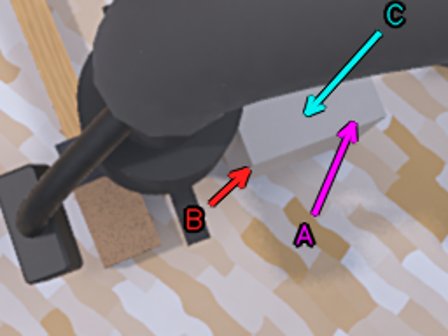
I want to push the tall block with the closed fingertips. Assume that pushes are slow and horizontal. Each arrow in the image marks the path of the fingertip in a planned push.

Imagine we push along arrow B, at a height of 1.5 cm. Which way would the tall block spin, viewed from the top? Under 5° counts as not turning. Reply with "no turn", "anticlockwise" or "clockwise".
no turn
